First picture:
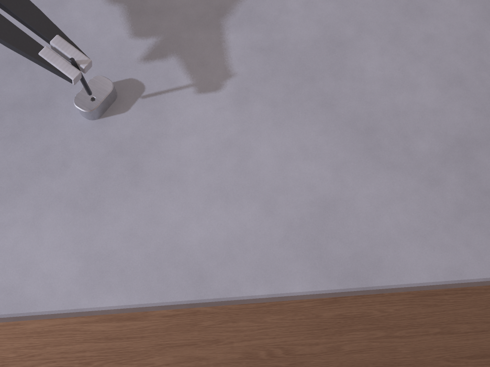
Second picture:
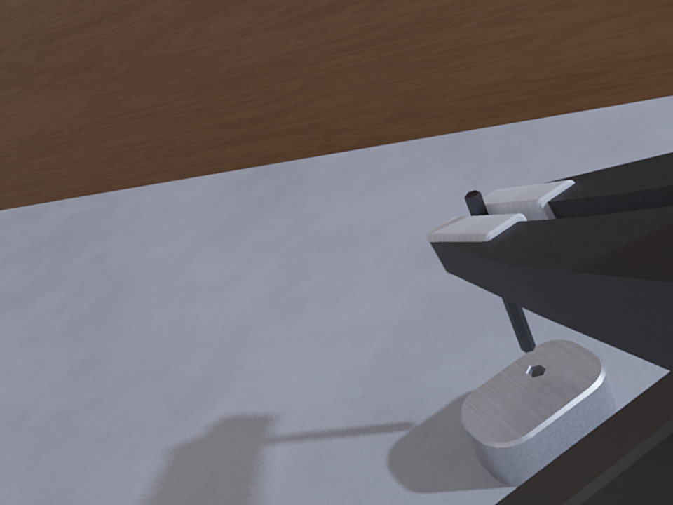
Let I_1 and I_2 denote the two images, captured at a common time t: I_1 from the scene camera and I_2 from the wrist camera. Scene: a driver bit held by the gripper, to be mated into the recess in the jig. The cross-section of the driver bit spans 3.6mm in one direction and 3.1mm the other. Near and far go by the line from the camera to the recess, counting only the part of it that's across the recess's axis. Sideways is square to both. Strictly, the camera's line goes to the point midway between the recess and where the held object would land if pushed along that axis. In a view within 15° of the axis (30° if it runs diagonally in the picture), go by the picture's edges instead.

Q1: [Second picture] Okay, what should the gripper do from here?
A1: It's lined up and straight, so push it straight in.
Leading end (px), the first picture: (90, 93)
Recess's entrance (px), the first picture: (93, 99)
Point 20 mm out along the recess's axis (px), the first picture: (85, 84)
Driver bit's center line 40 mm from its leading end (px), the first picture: (73, 62)
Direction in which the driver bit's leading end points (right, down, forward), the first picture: [-0.02, 0.38, 0.93]
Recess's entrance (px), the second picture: (536, 370)
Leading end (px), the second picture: (528, 348)
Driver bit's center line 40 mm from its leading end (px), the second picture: (477, 209)
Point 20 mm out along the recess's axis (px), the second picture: (513, 307)
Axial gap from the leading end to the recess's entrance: 7.4 mm
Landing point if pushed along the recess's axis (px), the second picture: (536, 370)
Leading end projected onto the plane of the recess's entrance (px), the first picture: (92, 99)
